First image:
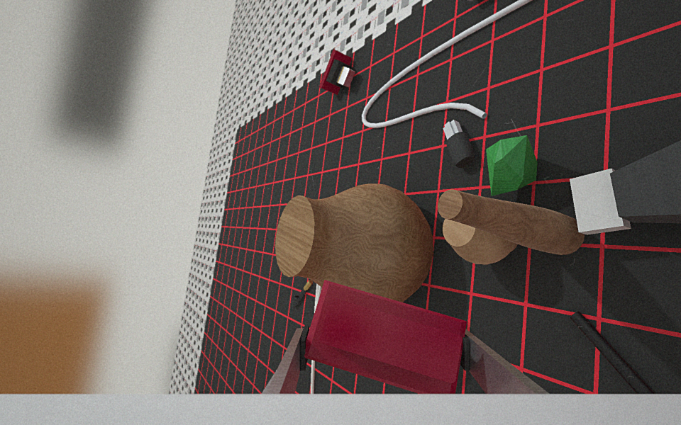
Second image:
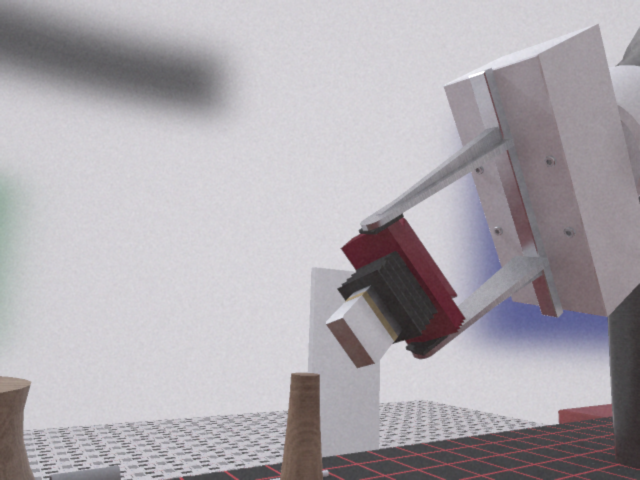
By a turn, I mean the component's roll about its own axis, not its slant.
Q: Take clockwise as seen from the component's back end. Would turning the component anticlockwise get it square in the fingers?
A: Yes

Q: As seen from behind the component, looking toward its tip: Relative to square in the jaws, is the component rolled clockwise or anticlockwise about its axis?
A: Clockwise
